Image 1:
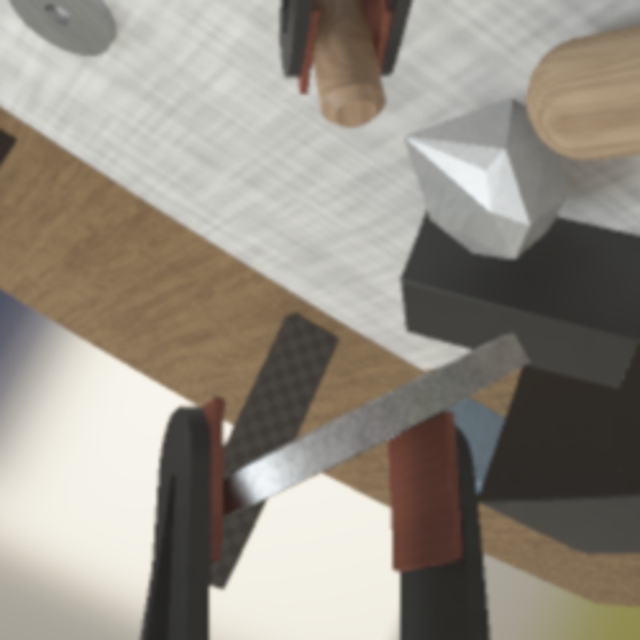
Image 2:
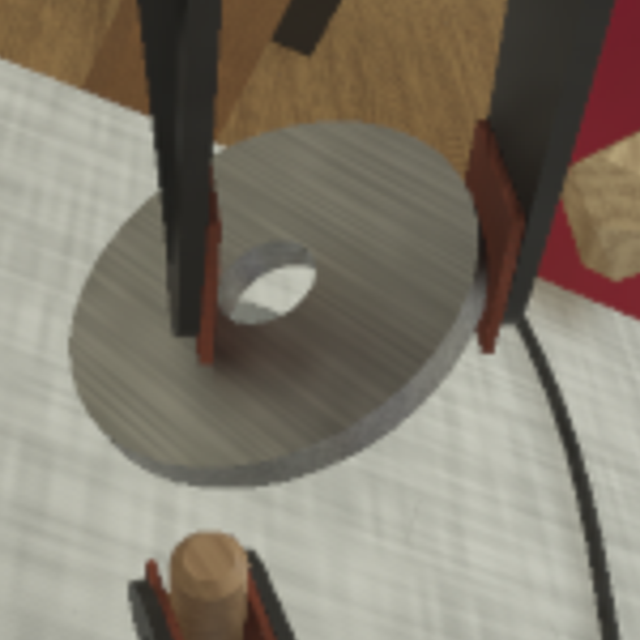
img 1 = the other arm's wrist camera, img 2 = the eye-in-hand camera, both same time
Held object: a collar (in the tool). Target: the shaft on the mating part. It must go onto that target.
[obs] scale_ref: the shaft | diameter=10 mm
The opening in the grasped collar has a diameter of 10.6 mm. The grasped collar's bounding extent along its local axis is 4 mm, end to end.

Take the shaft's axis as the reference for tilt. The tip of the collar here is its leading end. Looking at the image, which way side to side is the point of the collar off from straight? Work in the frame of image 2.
Right
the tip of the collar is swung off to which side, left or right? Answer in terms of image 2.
right
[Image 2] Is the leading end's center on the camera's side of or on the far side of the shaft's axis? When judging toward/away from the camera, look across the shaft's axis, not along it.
far side
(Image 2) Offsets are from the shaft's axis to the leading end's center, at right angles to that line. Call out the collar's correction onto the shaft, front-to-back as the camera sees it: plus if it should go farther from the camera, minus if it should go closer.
-3.0 mm
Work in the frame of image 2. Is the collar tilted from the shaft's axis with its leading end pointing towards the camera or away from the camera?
towards
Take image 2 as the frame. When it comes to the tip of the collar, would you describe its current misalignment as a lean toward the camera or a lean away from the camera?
Toward
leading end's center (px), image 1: (353,420)
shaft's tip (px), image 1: (355,114)
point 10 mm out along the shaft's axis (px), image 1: (366,168)
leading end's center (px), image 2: (280,306)
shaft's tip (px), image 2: (209,557)
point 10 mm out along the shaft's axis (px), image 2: (210,517)
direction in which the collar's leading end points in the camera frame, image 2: [0.43, 0.62, 0.65]
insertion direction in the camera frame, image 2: [0.03, 0.62, 0.78]
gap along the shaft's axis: 47.3 mm
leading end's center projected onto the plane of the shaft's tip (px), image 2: (260,540)
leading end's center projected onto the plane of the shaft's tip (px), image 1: (309,117)
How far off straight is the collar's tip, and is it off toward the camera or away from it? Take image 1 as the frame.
17°, toward the camera
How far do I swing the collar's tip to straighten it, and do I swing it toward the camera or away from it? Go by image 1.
17°, away from the camera
